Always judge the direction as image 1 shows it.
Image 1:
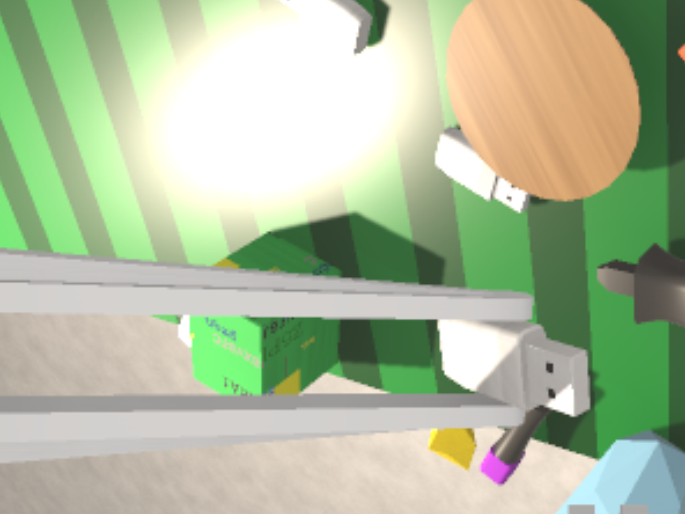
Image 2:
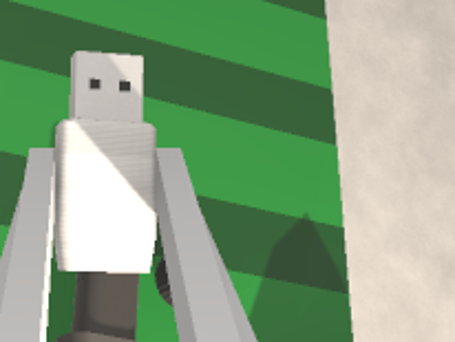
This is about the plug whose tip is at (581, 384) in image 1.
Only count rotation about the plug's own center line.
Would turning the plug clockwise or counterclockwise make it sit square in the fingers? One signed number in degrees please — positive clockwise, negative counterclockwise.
+13
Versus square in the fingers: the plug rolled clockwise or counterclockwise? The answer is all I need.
Counterclockwise
